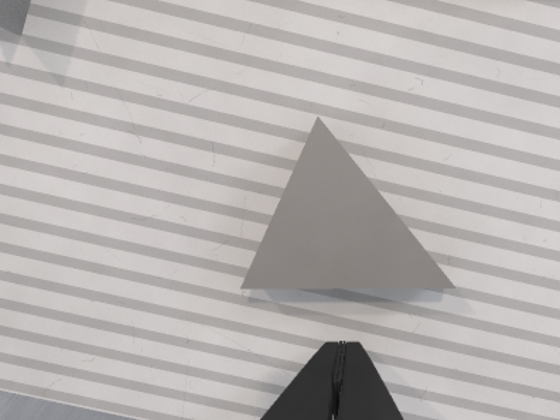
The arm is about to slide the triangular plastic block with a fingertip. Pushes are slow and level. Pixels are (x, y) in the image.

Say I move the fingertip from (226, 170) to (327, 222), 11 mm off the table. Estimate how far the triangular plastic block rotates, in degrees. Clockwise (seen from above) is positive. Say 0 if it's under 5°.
0
